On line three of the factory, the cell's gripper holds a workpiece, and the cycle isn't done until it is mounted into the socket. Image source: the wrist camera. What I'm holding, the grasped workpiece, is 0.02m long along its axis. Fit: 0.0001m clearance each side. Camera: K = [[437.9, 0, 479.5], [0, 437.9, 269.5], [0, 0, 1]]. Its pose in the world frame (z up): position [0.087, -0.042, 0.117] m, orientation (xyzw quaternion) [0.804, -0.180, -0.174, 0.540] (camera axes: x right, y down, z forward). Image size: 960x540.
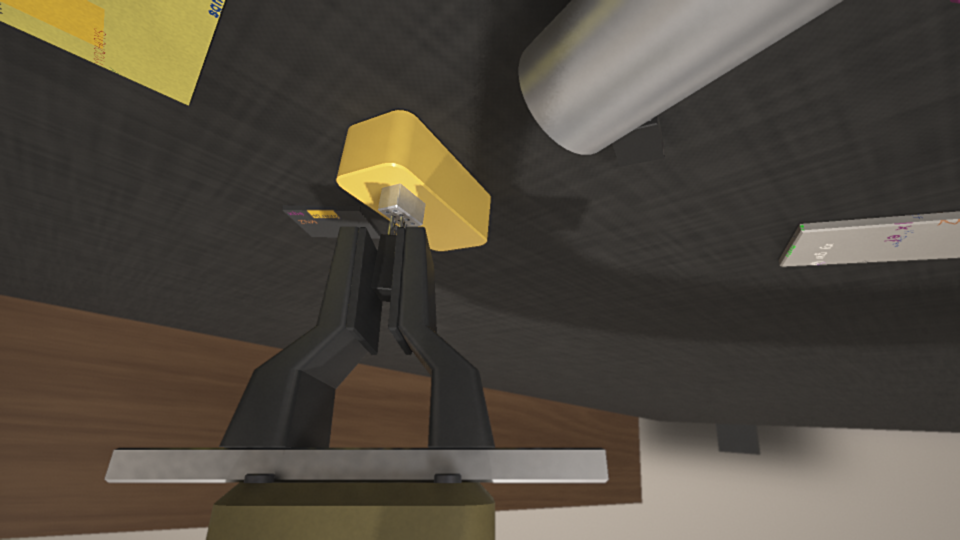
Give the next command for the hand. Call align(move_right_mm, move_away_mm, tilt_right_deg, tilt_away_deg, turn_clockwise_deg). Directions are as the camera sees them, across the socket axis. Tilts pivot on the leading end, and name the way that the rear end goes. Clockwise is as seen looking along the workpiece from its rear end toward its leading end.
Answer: align(0.0, 0.0, 0, 0, -28)

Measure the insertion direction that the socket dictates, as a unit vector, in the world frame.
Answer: [0.00, 0.00, -1.00]

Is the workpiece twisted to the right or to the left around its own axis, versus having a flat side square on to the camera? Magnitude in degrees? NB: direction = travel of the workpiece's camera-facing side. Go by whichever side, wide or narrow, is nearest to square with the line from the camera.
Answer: left, 14°

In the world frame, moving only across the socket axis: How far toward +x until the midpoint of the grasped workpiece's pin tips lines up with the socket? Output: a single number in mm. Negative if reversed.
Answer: 0

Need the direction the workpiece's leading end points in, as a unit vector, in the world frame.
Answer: [0.00, 0.00, -1.00]
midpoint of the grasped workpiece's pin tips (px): [399, 223]
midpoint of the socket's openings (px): [400, 218]
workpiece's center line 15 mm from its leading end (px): [390, 275]
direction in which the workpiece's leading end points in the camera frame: [0.09, -0.93, 0.36]
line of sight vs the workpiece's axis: 64°
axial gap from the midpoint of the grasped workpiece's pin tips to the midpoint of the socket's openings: 2 mm
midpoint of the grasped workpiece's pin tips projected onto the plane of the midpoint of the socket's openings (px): [400, 218]
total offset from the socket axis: 0 mm
